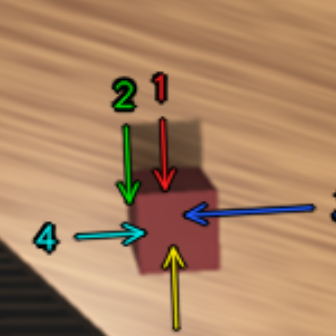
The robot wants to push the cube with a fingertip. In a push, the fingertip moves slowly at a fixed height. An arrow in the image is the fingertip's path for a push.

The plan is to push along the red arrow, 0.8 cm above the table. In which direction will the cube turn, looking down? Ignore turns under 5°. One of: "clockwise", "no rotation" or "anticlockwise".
no rotation

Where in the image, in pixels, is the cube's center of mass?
(171, 218)

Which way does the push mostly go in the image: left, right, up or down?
down

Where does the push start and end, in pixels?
From (162, 120) to (165, 188)
